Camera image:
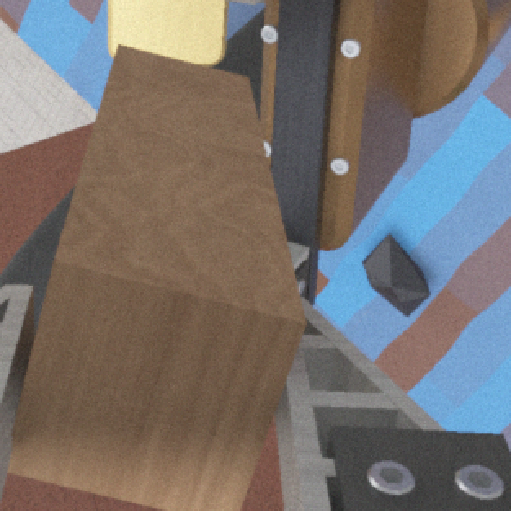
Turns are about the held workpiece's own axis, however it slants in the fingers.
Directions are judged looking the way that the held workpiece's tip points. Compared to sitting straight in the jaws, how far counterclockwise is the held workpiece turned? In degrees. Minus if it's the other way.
-13

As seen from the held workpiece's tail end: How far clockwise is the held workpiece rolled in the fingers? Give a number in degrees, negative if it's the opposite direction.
13

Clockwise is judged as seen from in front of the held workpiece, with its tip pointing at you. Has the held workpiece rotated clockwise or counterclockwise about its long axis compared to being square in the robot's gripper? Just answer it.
Counterclockwise

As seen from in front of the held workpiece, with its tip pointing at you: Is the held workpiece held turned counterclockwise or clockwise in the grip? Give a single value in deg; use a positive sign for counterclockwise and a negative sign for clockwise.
13
